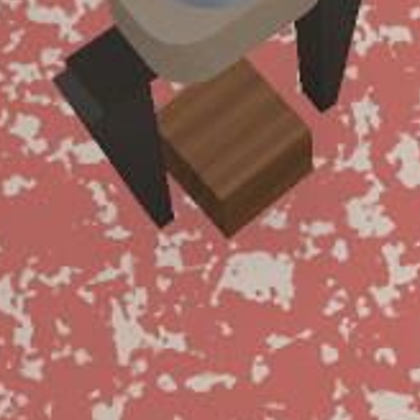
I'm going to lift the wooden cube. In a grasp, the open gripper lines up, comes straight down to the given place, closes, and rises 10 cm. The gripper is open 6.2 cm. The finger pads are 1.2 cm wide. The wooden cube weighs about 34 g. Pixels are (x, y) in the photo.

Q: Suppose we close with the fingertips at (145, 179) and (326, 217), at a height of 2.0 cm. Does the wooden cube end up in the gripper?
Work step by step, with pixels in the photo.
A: Way in: clear.
The fingers overlap it by 1.9 cm from their tips.
They meet a corner or a slope.
That's too steep for friction to hold.
Answer: No.
